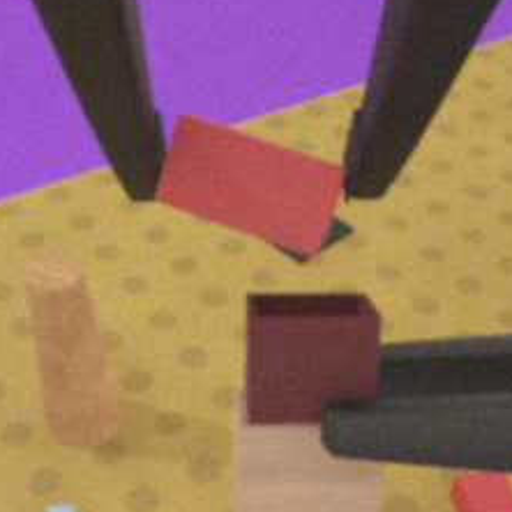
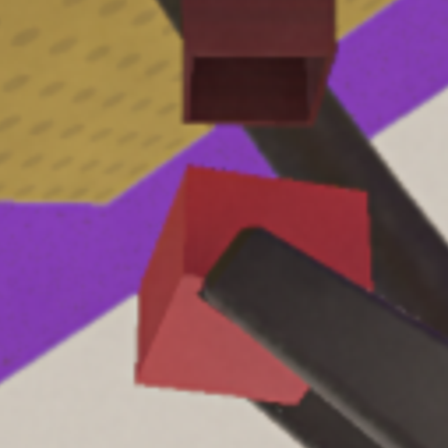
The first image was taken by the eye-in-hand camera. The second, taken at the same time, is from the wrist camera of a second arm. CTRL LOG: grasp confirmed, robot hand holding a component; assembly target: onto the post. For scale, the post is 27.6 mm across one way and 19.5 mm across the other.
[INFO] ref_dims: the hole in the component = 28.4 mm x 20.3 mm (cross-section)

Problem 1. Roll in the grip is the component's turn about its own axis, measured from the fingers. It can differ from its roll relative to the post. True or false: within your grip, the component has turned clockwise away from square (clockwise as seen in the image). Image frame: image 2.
True

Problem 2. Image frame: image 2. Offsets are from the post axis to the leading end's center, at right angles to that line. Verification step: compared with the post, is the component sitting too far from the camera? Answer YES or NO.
YES

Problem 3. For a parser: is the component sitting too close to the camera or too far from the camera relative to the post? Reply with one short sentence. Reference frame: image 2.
It is too far from the camera.

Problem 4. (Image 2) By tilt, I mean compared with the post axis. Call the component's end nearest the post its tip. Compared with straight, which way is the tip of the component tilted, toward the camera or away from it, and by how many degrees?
Away from the camera, 18°

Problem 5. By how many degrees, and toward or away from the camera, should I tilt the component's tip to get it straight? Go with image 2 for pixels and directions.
18 degrees, toward the camera.

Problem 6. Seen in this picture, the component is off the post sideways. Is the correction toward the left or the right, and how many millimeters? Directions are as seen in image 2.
Toward the right, 1.5 mm

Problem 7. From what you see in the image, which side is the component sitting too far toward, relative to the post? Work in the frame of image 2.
The left

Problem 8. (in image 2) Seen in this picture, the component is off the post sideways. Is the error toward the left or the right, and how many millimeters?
Toward the left, 1.5 mm

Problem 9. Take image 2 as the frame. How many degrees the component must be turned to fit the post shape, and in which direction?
12° counterclockwise

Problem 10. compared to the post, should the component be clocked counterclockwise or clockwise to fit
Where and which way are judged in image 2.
counterclockwise

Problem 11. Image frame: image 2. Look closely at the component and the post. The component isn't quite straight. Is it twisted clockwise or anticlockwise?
clockwise
